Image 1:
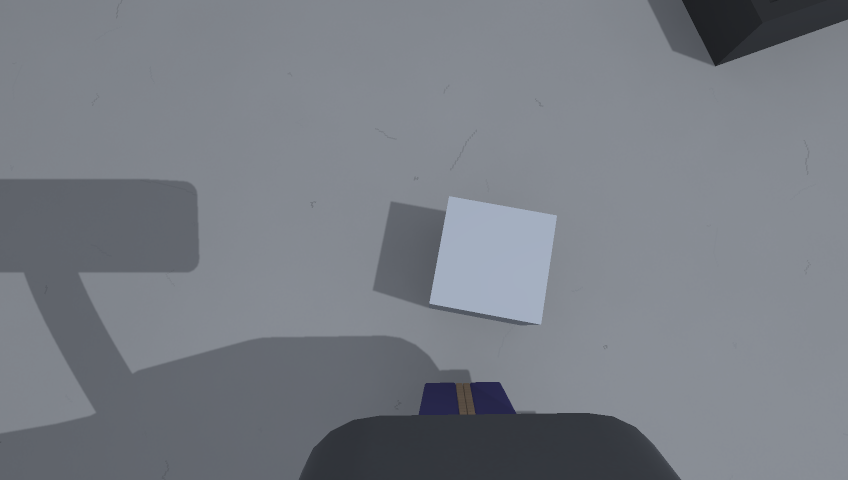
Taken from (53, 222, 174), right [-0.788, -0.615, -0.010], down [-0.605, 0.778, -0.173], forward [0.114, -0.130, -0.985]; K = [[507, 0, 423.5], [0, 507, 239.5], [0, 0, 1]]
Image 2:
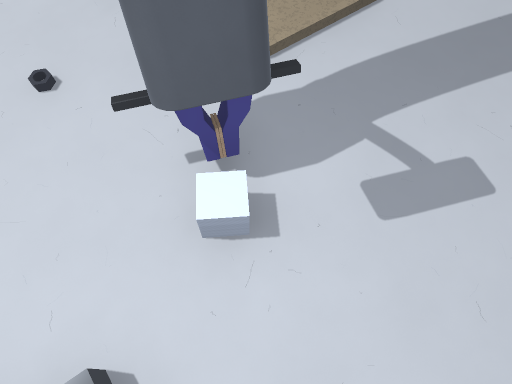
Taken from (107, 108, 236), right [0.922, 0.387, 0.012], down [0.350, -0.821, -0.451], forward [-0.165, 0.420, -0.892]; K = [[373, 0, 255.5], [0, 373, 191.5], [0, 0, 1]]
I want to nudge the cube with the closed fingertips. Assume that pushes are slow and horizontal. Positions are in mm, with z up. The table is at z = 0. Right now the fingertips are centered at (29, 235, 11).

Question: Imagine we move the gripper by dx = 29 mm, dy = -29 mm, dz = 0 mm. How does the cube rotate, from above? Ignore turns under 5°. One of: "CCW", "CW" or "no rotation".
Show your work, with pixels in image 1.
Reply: The push goes from (462, 412) to (444, 280).
In image 1, it goes mostly up.
The center of mass is at (487, 265).
The push's line passes left of the center of mass.
Pushing up, left of the center of mass, turns it clockwise.
Answer: CW
